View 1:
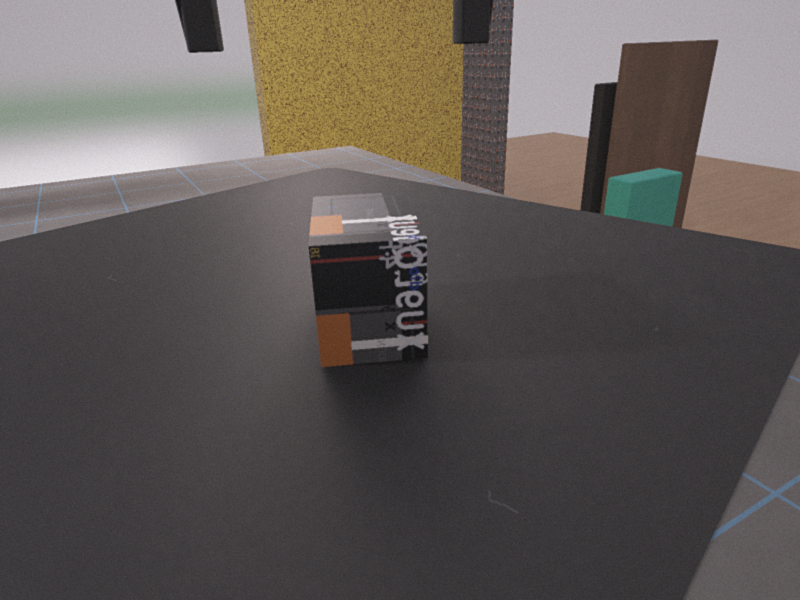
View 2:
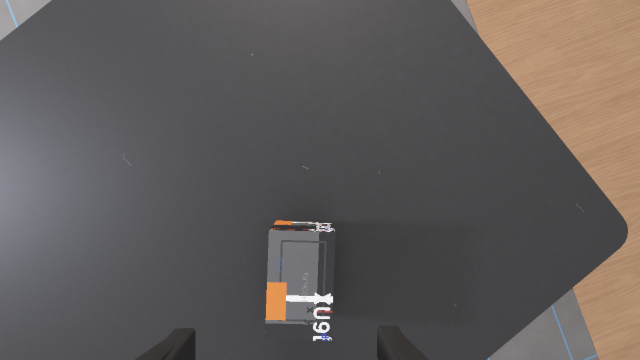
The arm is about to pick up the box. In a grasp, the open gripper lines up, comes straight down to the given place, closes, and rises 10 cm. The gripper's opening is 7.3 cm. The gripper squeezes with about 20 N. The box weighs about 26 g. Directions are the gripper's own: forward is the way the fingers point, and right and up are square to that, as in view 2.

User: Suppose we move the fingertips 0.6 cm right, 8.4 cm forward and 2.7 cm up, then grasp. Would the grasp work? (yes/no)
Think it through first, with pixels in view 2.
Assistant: Open fingertips: (248, 241) and (362, 240)
Their height above the table: 1.6 cm
Way in: clear.
The fingers overlap it by 2.8 cm from their tips.
Width at the pads: 3.7 cm
Once gripped, the pads press on it head-on.
Weight: about 26 g
Center of mass: (301, 274), 2.0 cm horizontally from the middle of where it's gripped
The pads can hold that.
Answer: yes
